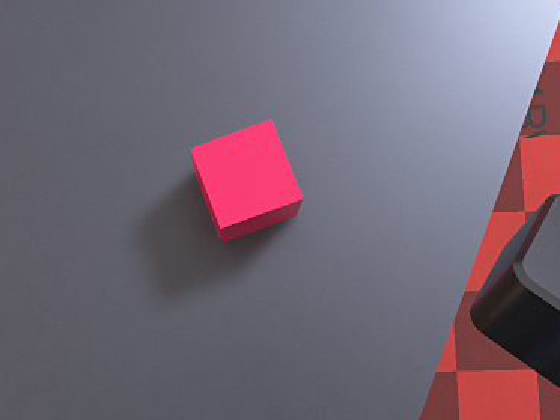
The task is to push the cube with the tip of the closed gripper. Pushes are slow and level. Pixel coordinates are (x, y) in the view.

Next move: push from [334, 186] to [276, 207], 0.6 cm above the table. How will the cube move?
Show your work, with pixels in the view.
In the view, it goes mostly left.
The center of mass is at [245, 183]. Projected to the push's height, it's at [245, 189].
The push's line passes below the center of mass.
Pushing left, below the center of mass, turns it clockwise.
Answer: It slides, and turns clockwise by about 20° (seen from above).
